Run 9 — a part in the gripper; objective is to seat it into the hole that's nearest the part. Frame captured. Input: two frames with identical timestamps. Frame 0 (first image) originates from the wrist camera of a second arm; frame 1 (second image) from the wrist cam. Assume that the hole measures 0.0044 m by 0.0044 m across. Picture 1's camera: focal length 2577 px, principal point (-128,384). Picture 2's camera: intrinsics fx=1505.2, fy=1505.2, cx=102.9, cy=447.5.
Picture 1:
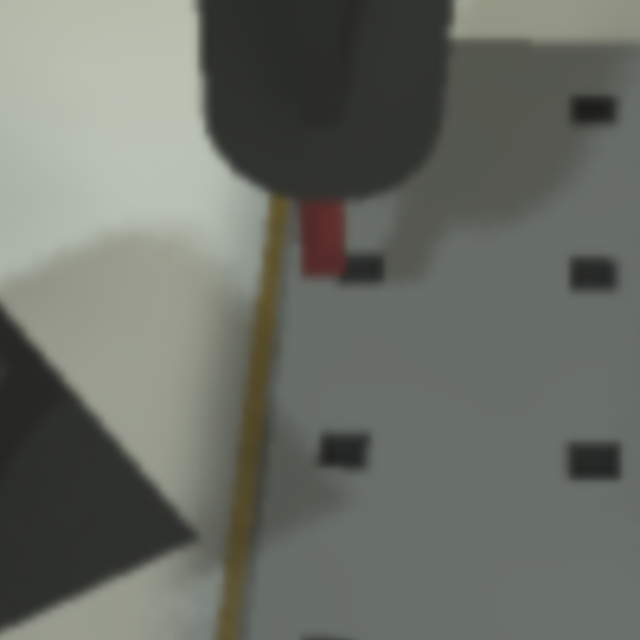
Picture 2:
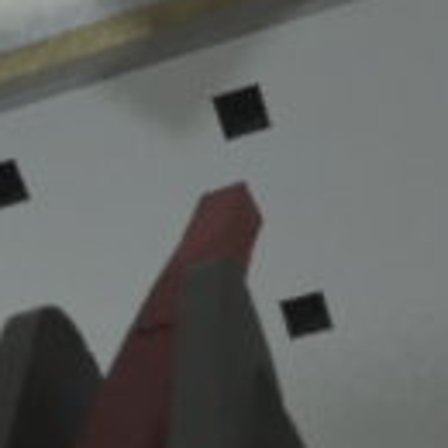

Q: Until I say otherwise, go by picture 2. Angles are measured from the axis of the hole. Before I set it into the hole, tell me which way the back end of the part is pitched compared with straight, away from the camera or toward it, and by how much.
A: Away from the camera by 4°
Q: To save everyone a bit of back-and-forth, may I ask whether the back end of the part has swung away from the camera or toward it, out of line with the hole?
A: Away
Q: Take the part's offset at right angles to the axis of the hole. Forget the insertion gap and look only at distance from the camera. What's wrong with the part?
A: Too close to the camera.
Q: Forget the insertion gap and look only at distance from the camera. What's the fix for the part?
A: Move it away from the camera.
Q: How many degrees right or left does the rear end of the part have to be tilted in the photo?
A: 10° right.
